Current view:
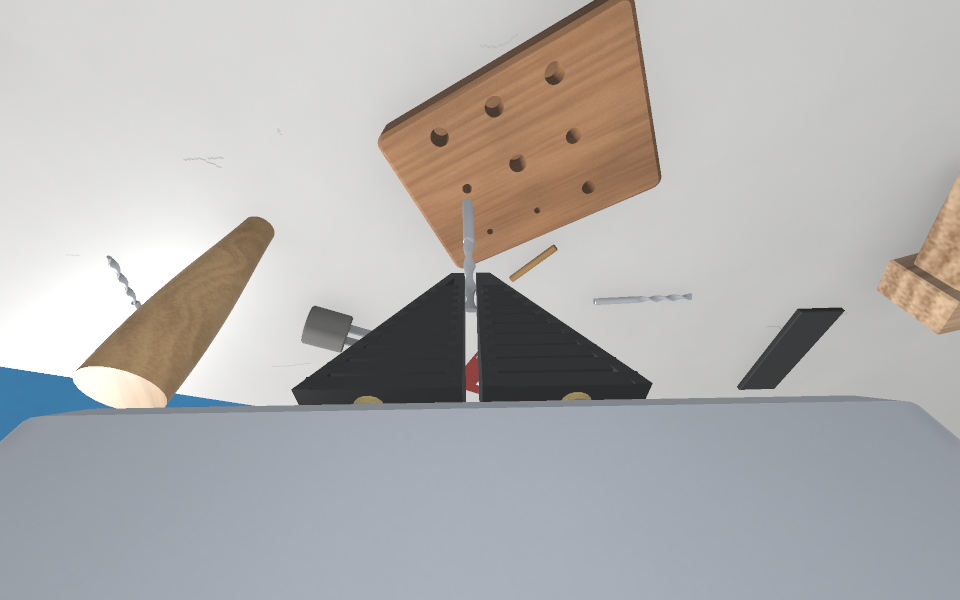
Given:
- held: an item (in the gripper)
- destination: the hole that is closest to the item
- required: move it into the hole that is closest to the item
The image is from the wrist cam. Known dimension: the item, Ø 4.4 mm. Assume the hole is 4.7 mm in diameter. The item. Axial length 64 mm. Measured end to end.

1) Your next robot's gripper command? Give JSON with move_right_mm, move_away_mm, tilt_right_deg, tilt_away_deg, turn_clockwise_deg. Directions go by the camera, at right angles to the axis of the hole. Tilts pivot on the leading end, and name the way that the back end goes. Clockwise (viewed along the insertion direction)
{"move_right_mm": 0.0, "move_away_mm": 0.0, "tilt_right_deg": 0, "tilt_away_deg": -5, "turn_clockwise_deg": 0}
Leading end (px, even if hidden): (467, 203)
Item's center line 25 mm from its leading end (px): (468, 236)
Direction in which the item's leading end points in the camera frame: [-0.03, -0.72, 0.69]
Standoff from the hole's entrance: 15.0 mm
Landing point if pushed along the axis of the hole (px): (467, 188)
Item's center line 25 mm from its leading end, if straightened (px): (468, 232)
